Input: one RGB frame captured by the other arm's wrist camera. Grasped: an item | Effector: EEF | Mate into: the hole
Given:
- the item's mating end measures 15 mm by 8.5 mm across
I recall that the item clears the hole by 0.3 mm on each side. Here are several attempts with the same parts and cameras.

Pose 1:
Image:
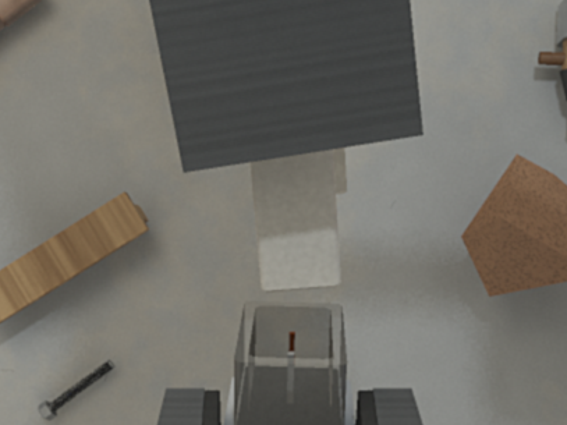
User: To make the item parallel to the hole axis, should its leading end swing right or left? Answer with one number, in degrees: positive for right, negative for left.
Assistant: -5
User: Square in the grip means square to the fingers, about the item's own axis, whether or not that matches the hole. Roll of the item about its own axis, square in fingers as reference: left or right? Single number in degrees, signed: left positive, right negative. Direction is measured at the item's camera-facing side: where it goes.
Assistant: 0
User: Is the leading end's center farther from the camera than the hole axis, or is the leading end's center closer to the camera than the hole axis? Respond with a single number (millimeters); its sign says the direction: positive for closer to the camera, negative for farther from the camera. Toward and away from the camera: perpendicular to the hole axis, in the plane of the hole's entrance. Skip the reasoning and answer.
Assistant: -1
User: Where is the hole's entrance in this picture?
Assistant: (291, 330)
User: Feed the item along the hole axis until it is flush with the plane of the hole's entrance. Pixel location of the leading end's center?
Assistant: (297, 326)
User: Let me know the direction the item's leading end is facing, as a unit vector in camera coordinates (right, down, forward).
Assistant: [0.08, 0.92, 0.37]
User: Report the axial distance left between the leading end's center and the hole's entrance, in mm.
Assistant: 7

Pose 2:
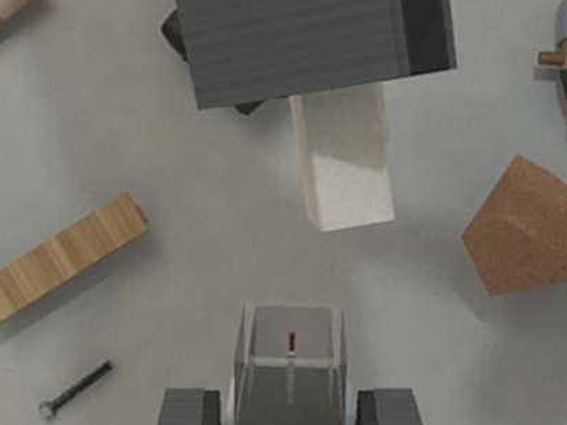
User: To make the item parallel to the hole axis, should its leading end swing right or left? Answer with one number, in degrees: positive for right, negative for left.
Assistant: -10
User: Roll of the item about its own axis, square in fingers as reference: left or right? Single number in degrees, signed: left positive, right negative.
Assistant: -26
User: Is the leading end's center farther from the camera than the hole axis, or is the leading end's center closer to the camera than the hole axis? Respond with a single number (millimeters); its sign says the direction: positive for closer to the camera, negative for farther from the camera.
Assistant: -10
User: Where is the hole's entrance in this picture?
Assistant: (291, 330)
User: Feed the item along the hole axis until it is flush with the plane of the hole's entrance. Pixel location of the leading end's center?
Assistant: (345, 303)
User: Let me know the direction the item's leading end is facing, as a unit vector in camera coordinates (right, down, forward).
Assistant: [0.16, 0.97, 0.17]
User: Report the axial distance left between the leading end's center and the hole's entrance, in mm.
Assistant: 10

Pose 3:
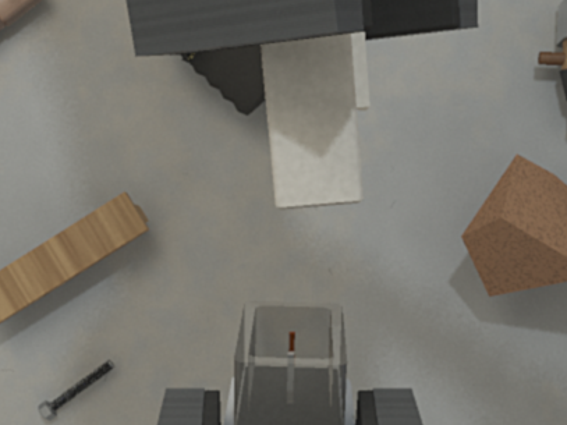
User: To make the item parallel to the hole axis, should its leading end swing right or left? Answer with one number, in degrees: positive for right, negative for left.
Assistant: -6
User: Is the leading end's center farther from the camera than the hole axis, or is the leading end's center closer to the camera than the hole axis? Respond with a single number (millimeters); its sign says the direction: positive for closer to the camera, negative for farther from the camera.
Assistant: 5
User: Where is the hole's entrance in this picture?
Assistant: (291, 330)
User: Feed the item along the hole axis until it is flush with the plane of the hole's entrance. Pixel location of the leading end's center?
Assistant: (314, 348)
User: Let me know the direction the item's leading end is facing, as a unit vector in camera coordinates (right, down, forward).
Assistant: [0.09, 0.98, 0.19]
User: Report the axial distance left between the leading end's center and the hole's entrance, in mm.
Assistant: 17
